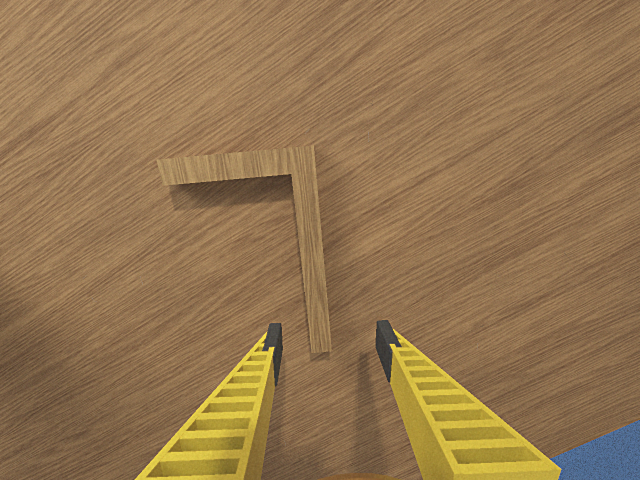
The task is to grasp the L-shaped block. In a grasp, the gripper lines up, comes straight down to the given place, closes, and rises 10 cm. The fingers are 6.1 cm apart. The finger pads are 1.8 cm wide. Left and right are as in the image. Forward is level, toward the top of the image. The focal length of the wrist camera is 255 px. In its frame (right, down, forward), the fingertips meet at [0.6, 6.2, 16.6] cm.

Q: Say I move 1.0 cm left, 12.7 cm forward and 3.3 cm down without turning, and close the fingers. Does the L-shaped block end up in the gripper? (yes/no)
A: no

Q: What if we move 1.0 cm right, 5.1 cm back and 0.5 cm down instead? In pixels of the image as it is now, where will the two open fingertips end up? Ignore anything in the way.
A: [299, 393] and [383, 390]

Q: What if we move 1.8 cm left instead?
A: [254, 337] and [348, 334]

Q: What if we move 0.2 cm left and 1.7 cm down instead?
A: [281, 321] and [366, 319]

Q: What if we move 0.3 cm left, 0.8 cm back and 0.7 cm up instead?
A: [276, 354] and [372, 351]
